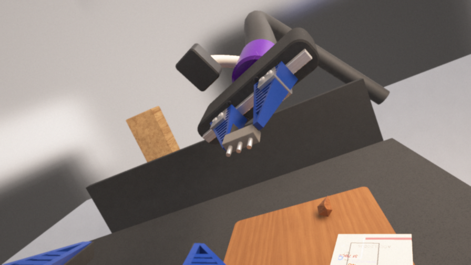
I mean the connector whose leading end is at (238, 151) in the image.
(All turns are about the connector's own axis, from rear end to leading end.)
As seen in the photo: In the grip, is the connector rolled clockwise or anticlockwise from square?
clockwise

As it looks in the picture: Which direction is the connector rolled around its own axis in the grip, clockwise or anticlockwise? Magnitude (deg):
clockwise, 16°

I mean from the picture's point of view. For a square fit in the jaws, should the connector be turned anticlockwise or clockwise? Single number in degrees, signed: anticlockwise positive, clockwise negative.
+16

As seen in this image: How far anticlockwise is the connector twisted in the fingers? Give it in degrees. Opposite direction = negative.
-16
